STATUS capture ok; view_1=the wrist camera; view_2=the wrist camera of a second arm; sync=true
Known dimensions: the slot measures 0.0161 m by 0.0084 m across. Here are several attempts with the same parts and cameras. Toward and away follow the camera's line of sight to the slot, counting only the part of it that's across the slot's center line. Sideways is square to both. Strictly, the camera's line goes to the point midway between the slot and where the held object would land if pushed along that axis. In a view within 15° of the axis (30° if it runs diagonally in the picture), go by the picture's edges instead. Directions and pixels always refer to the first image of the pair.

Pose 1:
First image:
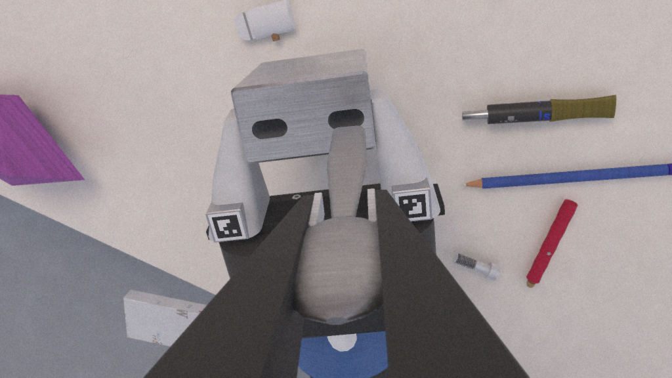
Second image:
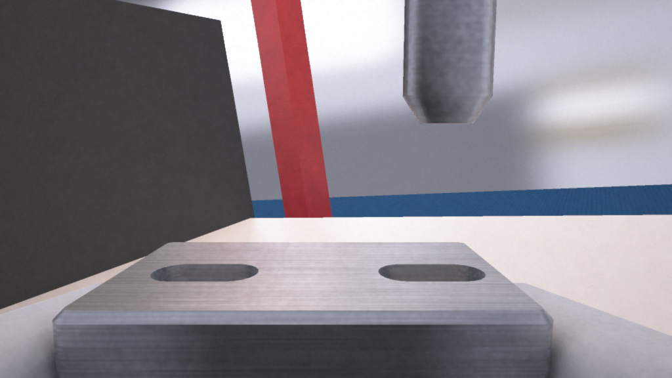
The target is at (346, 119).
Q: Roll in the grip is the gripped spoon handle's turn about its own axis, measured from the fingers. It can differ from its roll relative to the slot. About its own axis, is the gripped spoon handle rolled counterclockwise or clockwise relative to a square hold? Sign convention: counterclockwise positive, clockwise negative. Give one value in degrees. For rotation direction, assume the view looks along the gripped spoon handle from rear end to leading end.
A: 0
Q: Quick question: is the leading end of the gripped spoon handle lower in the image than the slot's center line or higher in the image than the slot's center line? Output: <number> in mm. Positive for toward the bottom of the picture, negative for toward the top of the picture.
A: -2
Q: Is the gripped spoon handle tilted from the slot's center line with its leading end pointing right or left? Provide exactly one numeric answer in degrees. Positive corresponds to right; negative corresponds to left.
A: 0
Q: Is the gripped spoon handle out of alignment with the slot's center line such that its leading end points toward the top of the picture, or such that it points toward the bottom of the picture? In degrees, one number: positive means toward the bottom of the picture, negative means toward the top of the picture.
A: 0
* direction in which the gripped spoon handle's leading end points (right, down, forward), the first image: [0.04, -0.38, 0.92]

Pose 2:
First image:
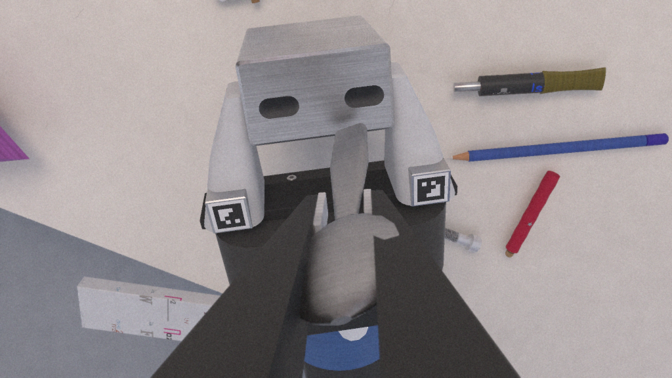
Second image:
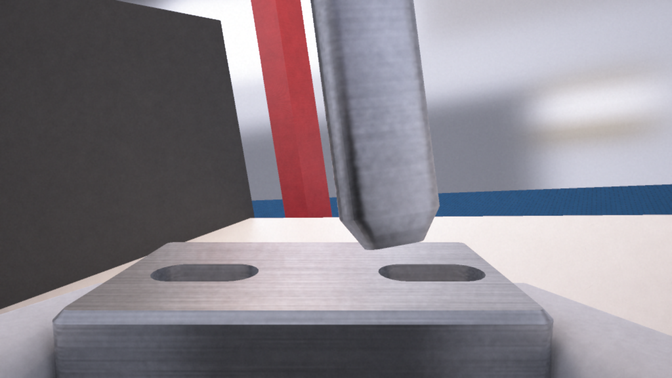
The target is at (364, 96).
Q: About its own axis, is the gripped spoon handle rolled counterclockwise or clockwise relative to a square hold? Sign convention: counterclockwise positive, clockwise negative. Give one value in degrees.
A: +15
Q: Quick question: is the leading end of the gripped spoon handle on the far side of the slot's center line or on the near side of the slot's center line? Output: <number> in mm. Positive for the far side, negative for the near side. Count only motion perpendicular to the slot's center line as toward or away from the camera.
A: +8
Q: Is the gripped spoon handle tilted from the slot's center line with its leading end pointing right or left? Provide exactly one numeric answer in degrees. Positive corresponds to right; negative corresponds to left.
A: +6
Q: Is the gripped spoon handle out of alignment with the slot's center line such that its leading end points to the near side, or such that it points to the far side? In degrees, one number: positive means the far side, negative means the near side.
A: +7
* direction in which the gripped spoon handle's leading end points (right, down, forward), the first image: [0.04, -0.38, 0.92]

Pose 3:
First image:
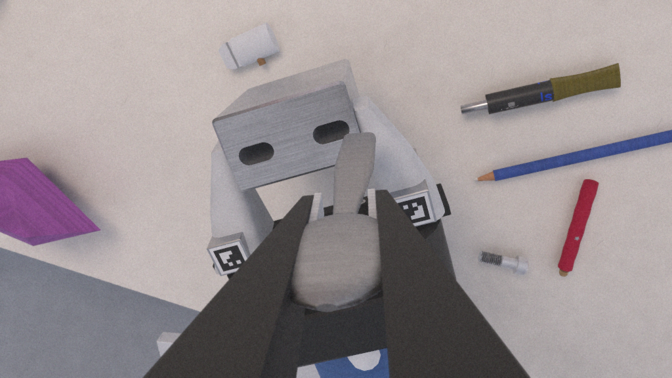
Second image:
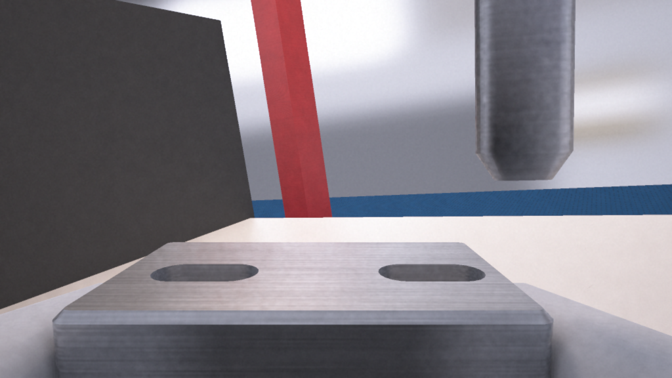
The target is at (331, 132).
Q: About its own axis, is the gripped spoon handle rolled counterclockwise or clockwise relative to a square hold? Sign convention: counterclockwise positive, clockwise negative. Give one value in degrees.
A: 0
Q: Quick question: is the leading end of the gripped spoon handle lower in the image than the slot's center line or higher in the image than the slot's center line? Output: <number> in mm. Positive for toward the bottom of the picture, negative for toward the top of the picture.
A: -2
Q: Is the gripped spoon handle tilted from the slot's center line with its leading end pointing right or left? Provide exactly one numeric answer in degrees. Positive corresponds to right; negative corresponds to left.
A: +2
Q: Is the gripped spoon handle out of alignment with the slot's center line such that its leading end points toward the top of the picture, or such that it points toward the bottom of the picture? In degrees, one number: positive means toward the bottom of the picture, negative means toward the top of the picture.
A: +1
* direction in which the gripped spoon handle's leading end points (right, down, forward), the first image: [0.09, -0.34, 0.94]
